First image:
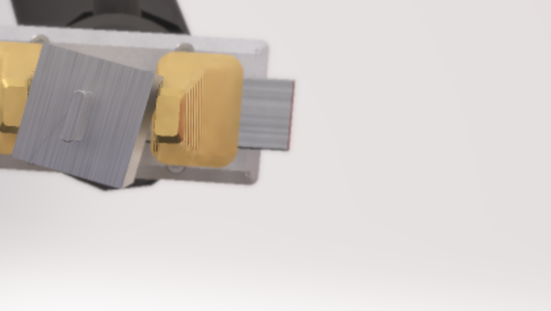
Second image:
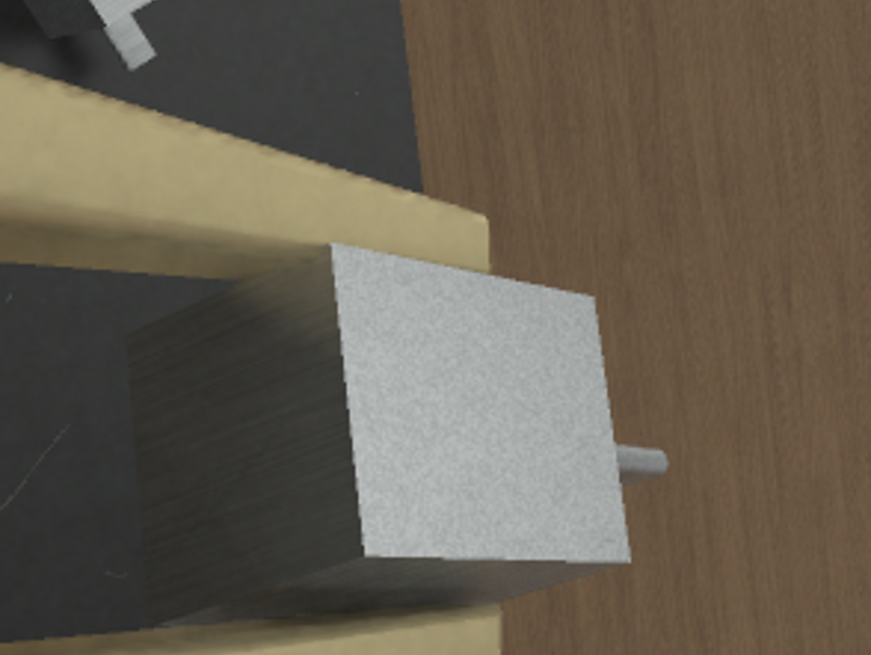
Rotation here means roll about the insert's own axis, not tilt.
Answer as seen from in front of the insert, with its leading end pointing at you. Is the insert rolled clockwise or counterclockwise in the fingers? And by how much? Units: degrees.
12° clockwise
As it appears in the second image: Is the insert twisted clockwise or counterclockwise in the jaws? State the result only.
Counterclockwise
